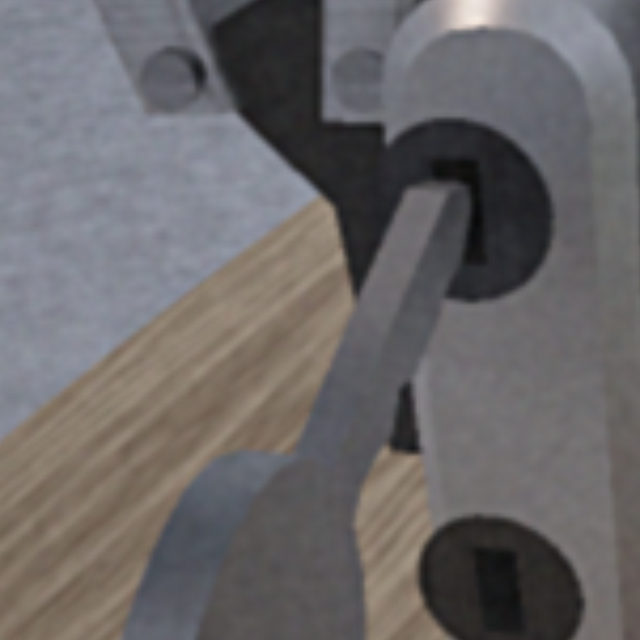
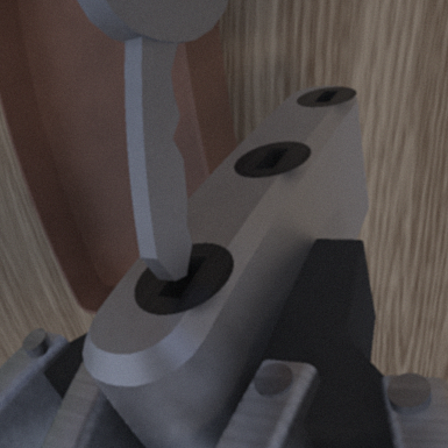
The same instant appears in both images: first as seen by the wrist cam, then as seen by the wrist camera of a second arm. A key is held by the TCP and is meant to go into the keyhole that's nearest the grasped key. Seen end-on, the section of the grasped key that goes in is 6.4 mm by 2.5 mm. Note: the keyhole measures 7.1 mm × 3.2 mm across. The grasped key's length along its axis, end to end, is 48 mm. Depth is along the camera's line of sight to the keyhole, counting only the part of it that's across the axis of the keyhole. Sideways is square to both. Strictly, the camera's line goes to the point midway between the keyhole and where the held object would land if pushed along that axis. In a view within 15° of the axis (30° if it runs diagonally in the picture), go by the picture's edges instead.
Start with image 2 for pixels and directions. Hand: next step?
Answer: Tilt the key's back end 13° to the left and 17° toward the viewer, pivoting on its tip. Turn it 5° anticlockwise, as seen from its back end. Shift the key 1.1 mm to the right and 1.2 mm away from the viewer. Then slide it straight in.
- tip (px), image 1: (449, 194)
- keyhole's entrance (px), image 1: (459, 211)
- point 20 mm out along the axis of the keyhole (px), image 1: (320, 359)
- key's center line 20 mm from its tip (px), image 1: (343, 451)
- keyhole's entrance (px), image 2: (182, 276)
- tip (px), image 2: (172, 277)
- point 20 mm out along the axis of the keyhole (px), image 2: (125, 103)
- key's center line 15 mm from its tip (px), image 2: (156, 133)
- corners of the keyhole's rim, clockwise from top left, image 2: (185, 256), (207, 257), (180, 298), (157, 296)
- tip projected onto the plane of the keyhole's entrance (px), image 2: (176, 285)
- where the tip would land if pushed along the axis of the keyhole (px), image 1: (457, 187)
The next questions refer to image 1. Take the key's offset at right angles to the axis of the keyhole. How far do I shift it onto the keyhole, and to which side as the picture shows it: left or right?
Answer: 1.2 mm to the right
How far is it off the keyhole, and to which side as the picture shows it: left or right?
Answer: 1.2 mm to the left
